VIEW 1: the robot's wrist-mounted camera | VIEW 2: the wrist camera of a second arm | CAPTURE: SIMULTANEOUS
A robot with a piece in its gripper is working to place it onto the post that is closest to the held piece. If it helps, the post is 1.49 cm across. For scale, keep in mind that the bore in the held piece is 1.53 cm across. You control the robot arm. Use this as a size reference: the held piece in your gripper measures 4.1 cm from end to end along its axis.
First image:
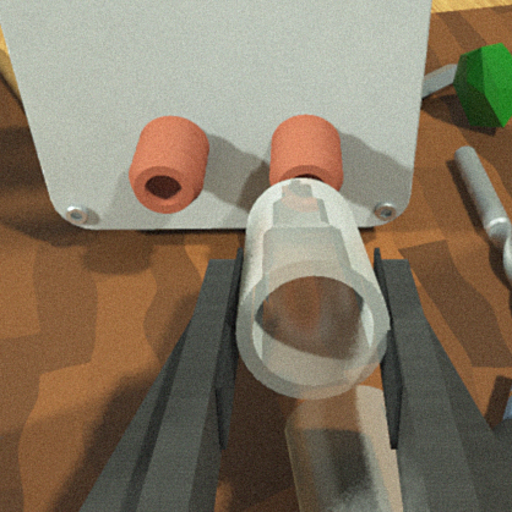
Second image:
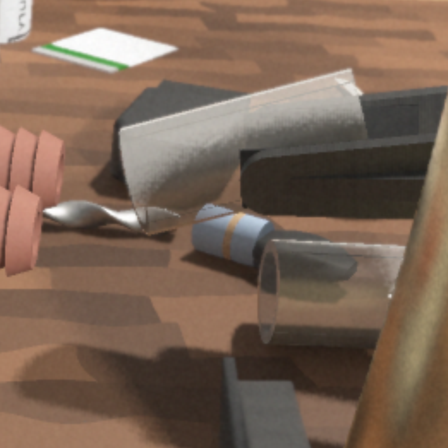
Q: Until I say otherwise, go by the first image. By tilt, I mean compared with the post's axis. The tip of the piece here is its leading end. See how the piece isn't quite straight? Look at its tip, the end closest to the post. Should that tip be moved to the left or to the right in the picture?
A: Right
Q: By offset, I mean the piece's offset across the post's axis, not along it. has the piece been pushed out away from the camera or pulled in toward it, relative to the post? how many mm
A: pulled in toward the camera, 1 mm
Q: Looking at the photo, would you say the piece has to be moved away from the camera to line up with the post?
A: Yes
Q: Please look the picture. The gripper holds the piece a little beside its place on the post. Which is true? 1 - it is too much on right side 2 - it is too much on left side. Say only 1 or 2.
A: 2
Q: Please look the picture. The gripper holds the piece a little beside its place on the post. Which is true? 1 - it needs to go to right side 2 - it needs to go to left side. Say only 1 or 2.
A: 1
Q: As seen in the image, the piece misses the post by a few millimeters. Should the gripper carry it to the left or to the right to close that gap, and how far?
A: To the right, 1 mm
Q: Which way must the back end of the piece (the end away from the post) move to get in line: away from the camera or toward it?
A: Away from the camera
